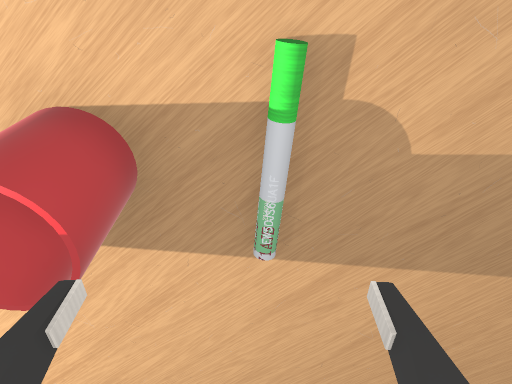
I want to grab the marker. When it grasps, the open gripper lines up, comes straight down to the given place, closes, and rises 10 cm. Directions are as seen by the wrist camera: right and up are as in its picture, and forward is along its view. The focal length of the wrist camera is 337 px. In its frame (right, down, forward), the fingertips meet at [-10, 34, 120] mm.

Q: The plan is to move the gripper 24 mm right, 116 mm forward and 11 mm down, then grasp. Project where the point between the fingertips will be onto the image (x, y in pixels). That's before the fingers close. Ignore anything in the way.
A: [275, 255]

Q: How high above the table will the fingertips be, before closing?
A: 13 mm

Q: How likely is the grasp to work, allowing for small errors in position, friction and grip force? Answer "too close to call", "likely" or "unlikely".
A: too close to call

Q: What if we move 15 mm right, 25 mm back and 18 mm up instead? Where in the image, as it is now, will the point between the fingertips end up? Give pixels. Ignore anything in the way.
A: [272, 249]

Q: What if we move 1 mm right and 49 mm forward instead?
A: [237, 260]
